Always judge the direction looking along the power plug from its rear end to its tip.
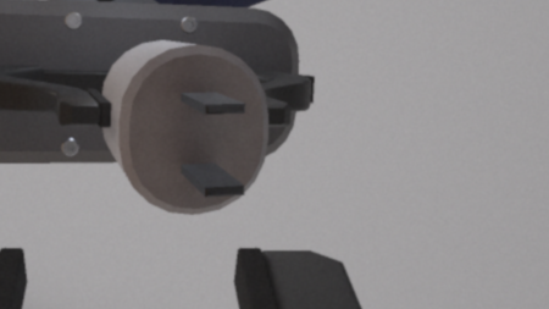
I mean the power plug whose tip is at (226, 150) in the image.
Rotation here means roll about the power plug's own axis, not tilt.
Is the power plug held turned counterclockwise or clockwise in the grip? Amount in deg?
clockwise, 2 deg

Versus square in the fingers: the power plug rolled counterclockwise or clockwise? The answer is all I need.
clockwise
